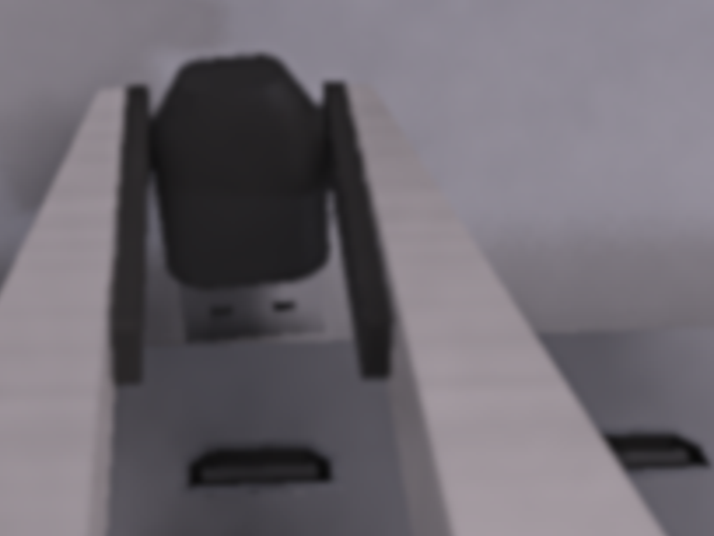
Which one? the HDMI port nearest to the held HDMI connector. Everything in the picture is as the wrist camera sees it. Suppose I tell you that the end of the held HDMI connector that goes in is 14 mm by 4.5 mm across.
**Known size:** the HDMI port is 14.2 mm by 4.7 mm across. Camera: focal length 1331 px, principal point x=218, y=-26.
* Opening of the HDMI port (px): x=259, y=466
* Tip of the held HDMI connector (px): x=254, y=322
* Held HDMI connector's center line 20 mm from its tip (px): x=239, y=170
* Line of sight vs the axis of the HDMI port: 43°
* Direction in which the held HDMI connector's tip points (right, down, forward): [0.08, 0.85, 0.52]
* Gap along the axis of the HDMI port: 10 mm
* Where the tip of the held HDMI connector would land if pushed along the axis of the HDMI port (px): x=254, y=392
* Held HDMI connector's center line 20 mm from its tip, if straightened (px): x=255, y=159

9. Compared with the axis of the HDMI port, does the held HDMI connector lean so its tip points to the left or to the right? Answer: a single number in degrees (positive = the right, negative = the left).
4

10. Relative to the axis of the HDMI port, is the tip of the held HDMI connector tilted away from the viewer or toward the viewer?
Away

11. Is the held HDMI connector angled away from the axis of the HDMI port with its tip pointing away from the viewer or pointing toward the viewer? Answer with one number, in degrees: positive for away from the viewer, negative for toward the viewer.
5

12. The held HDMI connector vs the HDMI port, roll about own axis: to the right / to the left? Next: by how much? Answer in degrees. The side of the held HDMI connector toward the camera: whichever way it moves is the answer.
1° left

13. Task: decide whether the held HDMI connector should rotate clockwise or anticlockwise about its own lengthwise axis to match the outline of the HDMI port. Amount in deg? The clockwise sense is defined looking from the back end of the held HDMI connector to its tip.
1° anticlockwise

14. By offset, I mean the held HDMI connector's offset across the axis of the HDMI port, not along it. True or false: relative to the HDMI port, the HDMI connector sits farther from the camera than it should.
True
